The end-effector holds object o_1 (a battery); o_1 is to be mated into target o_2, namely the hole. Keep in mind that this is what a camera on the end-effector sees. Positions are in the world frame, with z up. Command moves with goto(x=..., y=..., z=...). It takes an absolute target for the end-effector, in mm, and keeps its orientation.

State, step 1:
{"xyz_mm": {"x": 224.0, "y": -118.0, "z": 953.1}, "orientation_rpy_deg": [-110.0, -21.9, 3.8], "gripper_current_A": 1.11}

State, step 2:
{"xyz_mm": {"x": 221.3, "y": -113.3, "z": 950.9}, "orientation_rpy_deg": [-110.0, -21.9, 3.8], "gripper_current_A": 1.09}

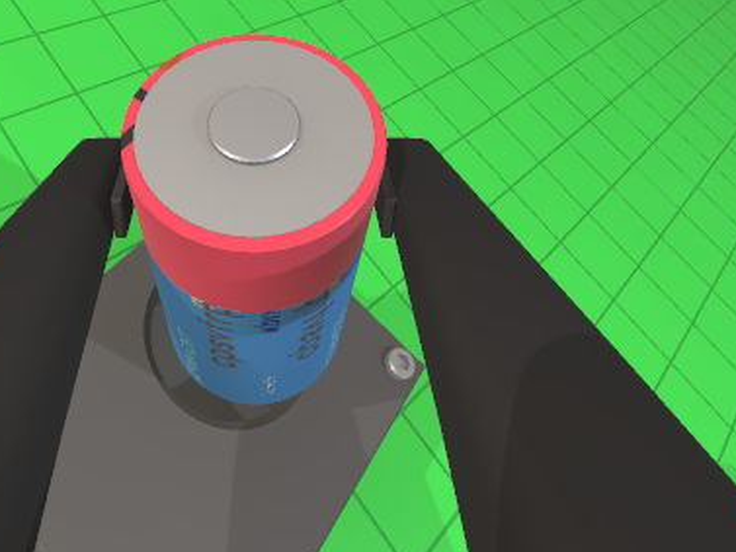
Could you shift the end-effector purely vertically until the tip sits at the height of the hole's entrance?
goto(x=221.3, y=-113.3, z=937.1)

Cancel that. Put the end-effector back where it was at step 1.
goto(x=224.0, y=-118.0, z=953.1)

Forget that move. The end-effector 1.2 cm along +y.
goto(x=221.3, y=-101.3, z=950.9)
